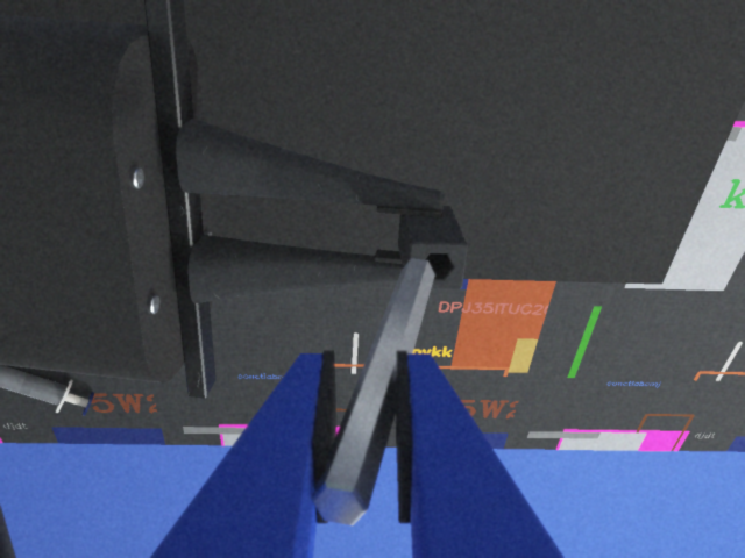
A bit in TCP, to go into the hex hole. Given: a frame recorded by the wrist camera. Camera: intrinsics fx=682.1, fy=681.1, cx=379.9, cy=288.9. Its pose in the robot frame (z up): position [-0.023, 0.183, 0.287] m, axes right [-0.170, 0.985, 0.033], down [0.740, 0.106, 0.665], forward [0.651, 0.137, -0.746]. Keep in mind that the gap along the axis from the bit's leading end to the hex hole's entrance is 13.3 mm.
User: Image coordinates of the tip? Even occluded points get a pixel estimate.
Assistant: (418, 272)
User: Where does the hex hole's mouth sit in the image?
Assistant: (437, 266)
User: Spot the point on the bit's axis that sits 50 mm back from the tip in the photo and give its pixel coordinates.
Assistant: (373, 403)
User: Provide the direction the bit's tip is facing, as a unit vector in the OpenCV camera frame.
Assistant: [0.19, -0.43, 0.89]
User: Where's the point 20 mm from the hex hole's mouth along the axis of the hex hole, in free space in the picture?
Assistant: (450, 309)
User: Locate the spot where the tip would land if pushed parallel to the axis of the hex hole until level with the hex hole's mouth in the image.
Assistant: (411, 245)
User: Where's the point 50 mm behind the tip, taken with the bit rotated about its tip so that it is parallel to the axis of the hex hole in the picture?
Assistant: (456, 422)
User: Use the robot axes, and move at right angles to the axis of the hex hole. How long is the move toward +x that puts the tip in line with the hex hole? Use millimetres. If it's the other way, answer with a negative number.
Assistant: +4.6
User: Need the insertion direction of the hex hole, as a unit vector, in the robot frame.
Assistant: [0.22, 0.00, -0.98]
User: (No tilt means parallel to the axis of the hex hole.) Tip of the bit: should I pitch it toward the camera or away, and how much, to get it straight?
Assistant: Toward, 8°
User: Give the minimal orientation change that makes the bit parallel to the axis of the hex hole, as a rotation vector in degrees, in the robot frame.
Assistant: [-15, 1, -3]
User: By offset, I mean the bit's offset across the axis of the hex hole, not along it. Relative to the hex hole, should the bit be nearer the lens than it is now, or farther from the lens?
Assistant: Farther
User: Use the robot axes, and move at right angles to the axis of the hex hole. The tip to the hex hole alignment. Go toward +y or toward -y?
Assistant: +y
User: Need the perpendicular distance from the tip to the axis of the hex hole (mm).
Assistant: 8.5 mm
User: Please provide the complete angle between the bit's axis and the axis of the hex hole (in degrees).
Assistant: 15°
